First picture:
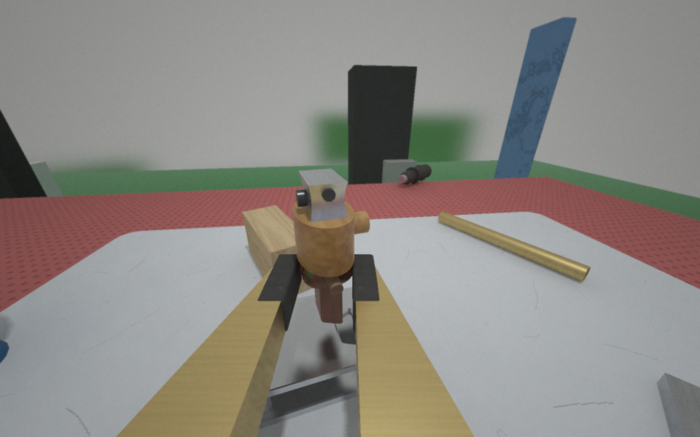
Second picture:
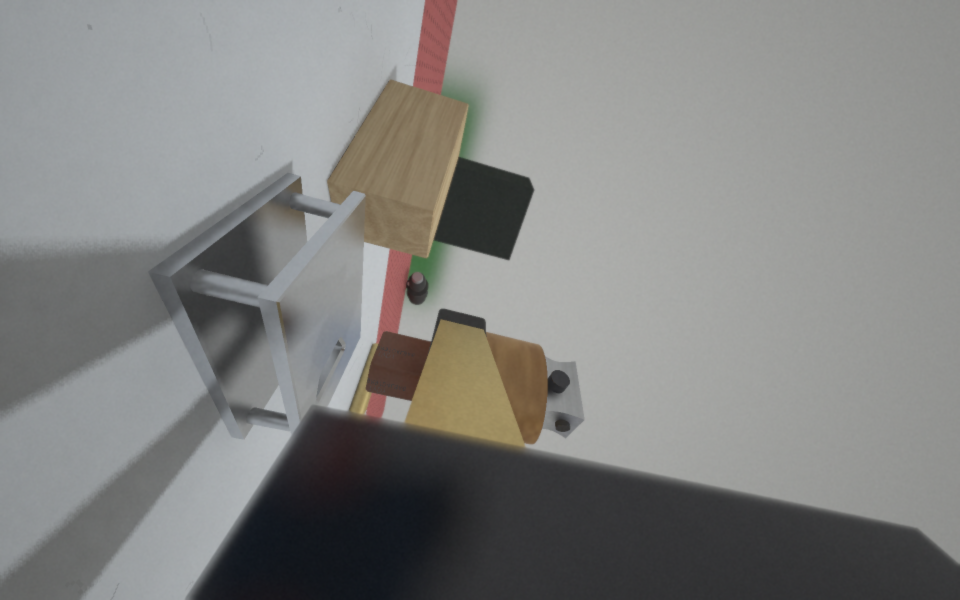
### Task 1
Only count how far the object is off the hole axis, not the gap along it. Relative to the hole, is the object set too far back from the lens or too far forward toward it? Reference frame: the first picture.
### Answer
Too far forward toward the lens, 1.7 mm.
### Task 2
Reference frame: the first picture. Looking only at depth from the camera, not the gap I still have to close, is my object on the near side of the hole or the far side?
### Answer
It's on the near side.
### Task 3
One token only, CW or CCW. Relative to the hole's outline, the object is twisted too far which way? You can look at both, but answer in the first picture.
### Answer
CCW
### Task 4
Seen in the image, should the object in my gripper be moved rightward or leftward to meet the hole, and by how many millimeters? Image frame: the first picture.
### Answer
Rightward, 9.9 mm
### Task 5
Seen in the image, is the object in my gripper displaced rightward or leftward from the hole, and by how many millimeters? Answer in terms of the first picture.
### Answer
Leftward, 9.9 mm
